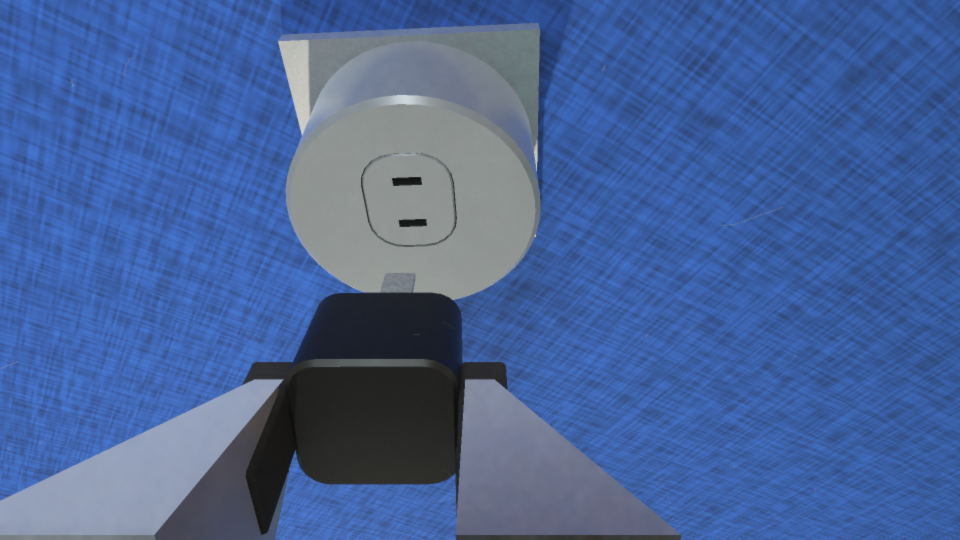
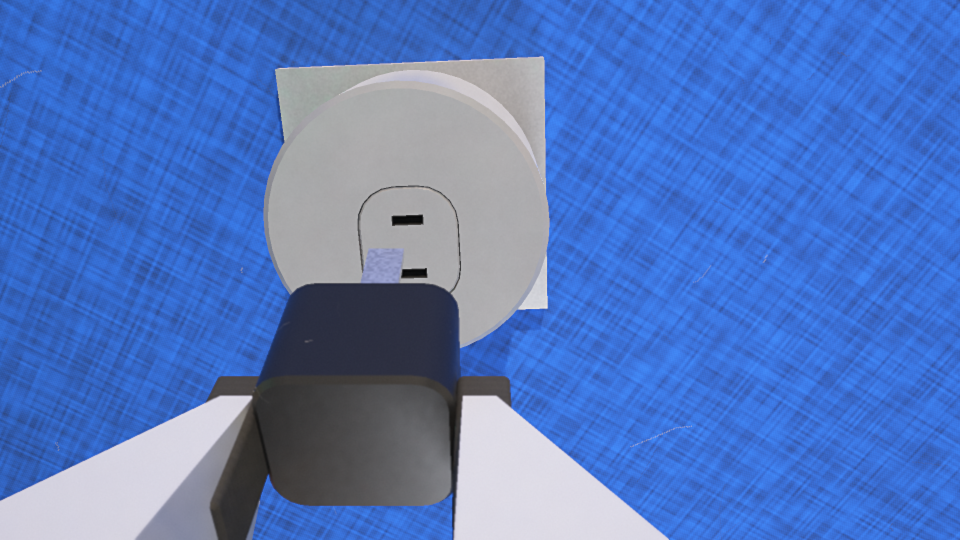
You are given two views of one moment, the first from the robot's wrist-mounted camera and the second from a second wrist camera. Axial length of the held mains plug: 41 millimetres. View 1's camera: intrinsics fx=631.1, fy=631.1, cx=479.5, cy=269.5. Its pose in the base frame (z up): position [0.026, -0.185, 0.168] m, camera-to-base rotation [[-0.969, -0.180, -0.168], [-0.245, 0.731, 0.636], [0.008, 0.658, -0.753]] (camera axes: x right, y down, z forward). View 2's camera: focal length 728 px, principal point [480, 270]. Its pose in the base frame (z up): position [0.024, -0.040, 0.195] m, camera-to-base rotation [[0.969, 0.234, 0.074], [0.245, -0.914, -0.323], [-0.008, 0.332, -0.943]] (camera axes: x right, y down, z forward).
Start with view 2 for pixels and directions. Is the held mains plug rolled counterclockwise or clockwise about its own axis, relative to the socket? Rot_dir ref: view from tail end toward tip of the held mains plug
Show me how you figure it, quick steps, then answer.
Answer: Across its tip, its midline runs from [372, 279] to [406, 280]
Matched to the socket, that would run from [372, 280] to [406, 279]
So it's rolled about 2° clockwise
Answer: Clockwise

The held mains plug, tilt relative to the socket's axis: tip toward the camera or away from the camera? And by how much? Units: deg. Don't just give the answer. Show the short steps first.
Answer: Tip at [389, 279]
30 mm back along its center line: [368, 393]
If it were straight, that would be at [363, 351]
The difference has a component of 42.1 px away from the camera
At about 6.03 px/mm, that's 42.1 / 6.03 = 7.0 mm
Its tail end leans asin(7.0 / 30) = 13° that way, so its tip points toward the camera
Answer: 13° toward

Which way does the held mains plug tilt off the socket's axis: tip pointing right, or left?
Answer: Left

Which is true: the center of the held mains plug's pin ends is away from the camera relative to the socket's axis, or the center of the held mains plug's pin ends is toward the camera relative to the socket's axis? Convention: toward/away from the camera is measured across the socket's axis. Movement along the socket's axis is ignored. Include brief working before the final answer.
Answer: View 2: tip at [389, 279], socket at [409, 247]
View 1: tip at [402, 301], socket at [410, 202]
Let g be the gap along the axis, d the offset away from view 2's camera, and s the offset to the right in view 2
s ≈ -1.7 mm
In view 2 it looks 6.9 mm out along the axis: 0.32 g + 0.95 d + 0.02 s = 6.9
In view 1 it looks 21.4 mm out along the axis: 0.58 g - 0.8 d - 0.14 s = 21.4
Solving: g = 31.8 mm, d = -3.4 mm
Answer: Toward

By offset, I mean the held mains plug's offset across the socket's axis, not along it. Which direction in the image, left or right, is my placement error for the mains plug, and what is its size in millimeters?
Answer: Left, 1.7 mm

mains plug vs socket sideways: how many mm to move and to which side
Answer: 1.7 mm, right
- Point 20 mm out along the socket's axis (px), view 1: [403, 253]
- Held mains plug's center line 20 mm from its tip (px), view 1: [390, 353]
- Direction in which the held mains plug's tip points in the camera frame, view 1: [0.00, -0.45, 0.89]
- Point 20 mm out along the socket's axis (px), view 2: [399, 277]
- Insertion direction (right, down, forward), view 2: [0.01, -0.33, 0.94]
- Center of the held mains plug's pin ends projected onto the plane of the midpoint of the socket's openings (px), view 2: [407, 231]
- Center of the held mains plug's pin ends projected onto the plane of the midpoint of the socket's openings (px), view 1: [412, 214]

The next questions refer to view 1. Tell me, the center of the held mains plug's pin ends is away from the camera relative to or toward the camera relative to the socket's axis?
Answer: Away

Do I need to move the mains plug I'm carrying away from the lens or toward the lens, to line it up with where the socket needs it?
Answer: I need to move it toward the lens.

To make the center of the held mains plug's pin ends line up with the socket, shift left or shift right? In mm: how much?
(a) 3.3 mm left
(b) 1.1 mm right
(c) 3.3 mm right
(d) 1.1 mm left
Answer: d

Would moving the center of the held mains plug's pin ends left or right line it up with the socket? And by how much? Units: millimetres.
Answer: 1.1 mm left
